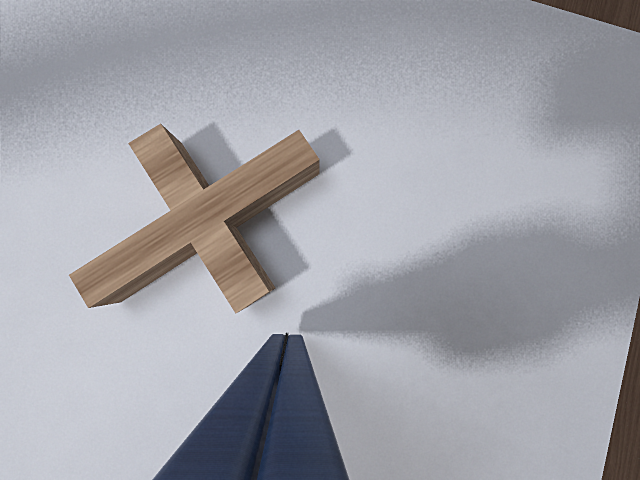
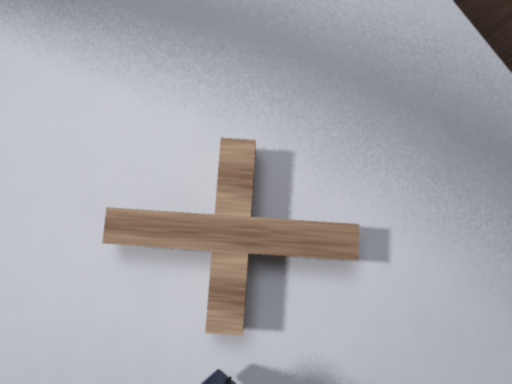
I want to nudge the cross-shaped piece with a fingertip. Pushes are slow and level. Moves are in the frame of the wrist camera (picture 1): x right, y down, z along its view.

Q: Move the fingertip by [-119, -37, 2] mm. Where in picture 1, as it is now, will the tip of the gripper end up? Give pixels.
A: [56, 268]

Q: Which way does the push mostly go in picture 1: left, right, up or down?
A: left

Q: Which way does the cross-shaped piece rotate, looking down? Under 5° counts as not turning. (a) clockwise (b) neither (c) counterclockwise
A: a

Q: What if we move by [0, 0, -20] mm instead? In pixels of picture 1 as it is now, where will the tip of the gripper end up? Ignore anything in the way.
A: [282, 357]

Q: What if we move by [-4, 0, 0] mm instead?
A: [279, 342]
